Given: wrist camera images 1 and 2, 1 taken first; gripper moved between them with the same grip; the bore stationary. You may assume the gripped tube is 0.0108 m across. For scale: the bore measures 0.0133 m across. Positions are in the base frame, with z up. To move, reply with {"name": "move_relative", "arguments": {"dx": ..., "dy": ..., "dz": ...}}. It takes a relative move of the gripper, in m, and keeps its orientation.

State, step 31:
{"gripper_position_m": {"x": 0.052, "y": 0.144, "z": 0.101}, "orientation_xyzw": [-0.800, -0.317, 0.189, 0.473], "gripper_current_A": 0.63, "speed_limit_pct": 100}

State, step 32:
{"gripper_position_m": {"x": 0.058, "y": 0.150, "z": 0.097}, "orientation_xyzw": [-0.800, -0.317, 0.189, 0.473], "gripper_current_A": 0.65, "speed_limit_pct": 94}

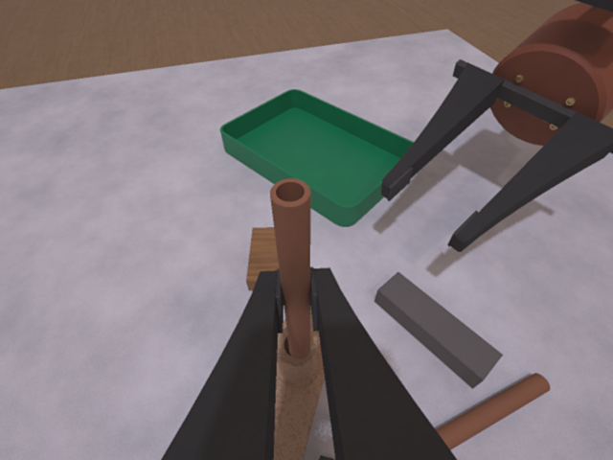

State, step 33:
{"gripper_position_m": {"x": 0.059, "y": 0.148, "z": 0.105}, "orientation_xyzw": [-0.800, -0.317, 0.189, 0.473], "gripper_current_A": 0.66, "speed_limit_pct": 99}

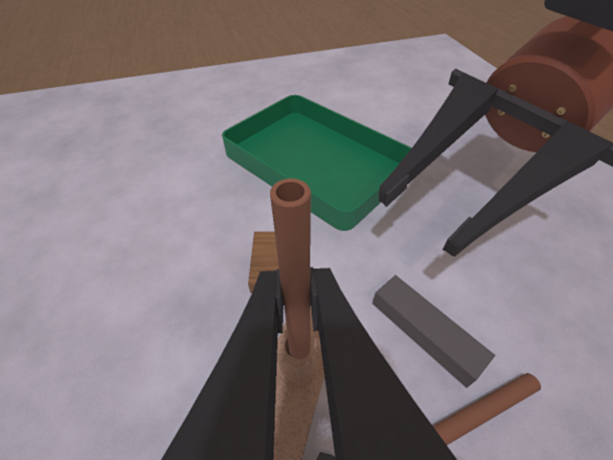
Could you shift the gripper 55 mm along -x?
{"name": "move_relative", "arguments": {"dx": -0.055, "dy": 0.000, "dz": 0.000}}

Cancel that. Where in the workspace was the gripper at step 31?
{"x": 0.052, "y": 0.144, "z": 0.101}
